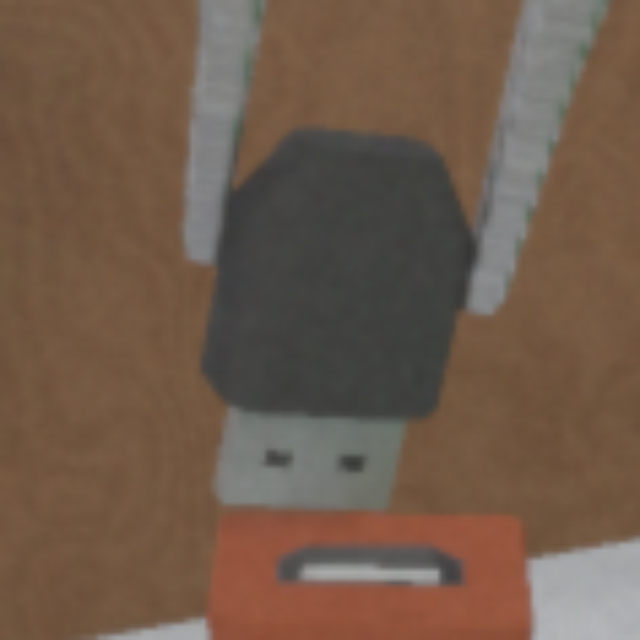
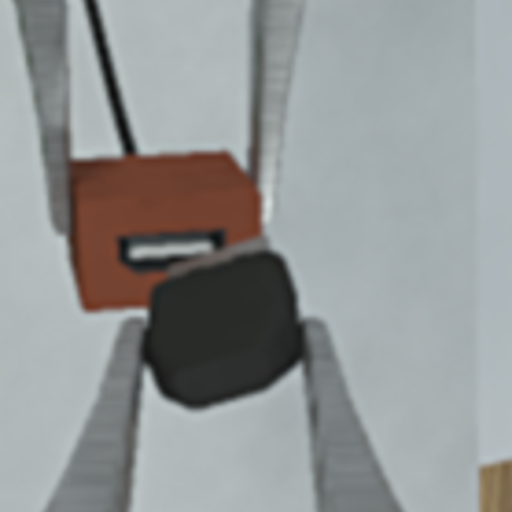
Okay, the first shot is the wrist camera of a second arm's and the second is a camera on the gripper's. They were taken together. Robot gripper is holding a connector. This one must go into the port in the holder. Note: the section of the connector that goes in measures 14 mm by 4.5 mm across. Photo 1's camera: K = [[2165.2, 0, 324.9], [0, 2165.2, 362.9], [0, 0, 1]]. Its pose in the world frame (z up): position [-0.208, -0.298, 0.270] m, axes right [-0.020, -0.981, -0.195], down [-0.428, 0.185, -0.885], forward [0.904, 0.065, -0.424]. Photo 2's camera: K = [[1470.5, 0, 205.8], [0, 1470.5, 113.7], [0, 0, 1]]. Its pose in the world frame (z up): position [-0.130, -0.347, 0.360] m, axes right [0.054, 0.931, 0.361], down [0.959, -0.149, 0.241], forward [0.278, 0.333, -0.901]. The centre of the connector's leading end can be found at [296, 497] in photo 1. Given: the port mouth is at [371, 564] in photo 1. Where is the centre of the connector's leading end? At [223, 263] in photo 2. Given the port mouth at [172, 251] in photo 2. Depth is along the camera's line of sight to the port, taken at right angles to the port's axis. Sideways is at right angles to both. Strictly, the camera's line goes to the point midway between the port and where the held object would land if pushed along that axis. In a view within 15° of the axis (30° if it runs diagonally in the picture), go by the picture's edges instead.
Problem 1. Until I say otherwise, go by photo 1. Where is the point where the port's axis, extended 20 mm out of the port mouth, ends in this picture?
[374, 348]
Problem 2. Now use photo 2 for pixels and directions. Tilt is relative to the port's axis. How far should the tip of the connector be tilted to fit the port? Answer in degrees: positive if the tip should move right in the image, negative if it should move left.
-13°
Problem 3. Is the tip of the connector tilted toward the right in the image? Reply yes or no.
yes
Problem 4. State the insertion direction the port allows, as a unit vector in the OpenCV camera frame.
[-0.17, -0.22, 0.96]
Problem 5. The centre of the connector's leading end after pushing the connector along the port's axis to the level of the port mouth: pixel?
[215, 248]
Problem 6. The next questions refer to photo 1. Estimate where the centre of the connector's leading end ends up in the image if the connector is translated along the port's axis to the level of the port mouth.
[297, 563]
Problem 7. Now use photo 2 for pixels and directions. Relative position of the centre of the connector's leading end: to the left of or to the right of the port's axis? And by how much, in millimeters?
right, 5.5 mm
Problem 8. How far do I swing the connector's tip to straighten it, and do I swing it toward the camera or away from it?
3°, away from the camera
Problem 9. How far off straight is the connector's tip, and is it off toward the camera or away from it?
3°, toward the camera
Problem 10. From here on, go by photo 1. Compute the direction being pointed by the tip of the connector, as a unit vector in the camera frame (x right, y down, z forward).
[-0.19, 0.92, 0.34]
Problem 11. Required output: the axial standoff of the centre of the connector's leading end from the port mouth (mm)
6.3 mm
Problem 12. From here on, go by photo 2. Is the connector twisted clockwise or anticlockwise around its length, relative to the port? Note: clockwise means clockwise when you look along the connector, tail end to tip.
anticlockwise
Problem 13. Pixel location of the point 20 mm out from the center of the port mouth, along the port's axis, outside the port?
[195, 300]
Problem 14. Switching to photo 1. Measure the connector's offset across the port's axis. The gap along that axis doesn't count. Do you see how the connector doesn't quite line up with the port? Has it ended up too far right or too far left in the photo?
It's ended up too far left.
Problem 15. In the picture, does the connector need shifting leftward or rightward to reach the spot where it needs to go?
It needs shifting rightward.
